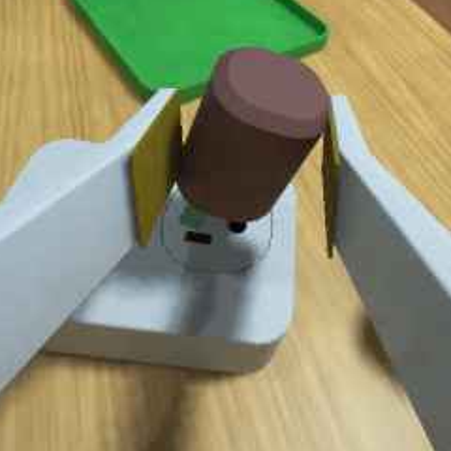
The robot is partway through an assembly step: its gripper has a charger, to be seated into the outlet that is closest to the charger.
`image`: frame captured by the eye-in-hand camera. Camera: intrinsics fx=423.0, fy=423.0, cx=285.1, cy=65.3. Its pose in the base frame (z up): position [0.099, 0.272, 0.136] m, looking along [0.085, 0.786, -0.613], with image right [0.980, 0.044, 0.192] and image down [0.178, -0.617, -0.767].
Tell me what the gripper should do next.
Swing the charger's top 11° to the left, pivoting on its tip. Move the charger 2.9 mm to the right and 2.6 mm away from the viewer. Then slide it straight in.
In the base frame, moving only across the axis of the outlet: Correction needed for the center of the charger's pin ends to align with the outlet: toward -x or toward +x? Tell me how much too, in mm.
2.9 mm +x
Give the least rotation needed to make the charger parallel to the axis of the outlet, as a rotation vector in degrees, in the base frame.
[0, -11, 0]
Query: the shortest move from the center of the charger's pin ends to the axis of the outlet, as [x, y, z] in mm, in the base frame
[2.9, 2.7, 0.0]
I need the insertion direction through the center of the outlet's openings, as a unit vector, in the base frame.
[0.00, 0.00, -1.00]
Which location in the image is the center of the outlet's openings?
(218, 221)
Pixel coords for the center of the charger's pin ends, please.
(210, 210)
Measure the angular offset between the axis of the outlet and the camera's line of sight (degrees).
31
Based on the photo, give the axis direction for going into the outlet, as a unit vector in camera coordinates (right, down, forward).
[-0.19, 0.77, 0.61]
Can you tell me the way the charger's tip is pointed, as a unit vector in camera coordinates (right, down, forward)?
[-0.38, 0.72, 0.58]
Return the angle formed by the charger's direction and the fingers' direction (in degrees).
74
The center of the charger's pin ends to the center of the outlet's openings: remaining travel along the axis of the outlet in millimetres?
9.7 mm
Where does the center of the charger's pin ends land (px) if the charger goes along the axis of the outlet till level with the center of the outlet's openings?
(208, 227)
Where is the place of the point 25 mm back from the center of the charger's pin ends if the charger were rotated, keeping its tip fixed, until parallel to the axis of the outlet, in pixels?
(218, 156)
